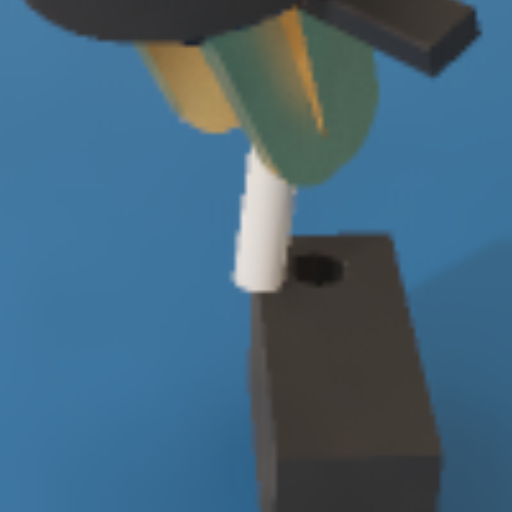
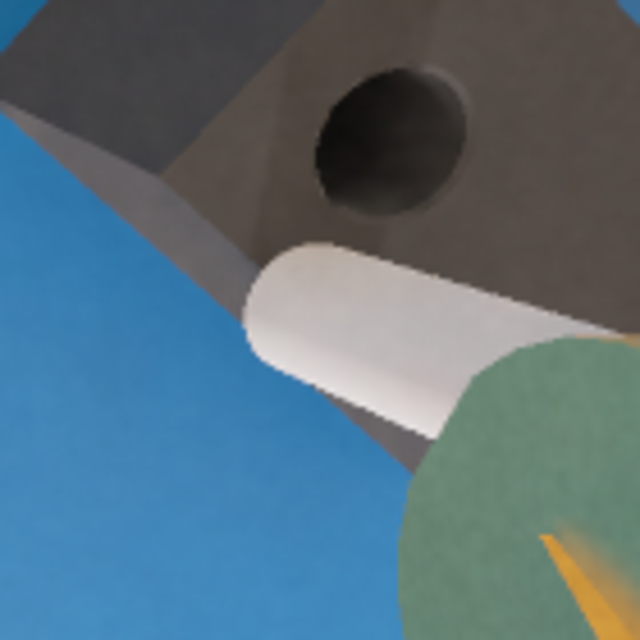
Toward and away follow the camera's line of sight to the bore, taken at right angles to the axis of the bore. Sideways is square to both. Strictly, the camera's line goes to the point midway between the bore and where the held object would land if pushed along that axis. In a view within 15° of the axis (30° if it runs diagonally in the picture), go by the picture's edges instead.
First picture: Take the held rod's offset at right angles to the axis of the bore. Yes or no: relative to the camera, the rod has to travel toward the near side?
No
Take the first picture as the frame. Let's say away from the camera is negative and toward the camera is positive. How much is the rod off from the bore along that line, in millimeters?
+4.7 mm
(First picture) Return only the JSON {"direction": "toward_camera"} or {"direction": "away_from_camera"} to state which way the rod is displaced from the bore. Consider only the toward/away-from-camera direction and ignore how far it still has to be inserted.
{"direction": "toward_camera"}
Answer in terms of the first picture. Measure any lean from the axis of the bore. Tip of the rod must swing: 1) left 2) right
2
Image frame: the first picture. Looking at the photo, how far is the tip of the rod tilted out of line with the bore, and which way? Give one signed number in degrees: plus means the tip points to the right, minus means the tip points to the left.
-5°
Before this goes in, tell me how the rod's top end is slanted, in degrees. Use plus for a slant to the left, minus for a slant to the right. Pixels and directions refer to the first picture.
-5°
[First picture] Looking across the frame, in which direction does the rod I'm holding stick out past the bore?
To the left.
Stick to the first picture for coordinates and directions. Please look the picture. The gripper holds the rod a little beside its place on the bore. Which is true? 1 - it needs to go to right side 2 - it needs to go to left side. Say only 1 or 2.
1
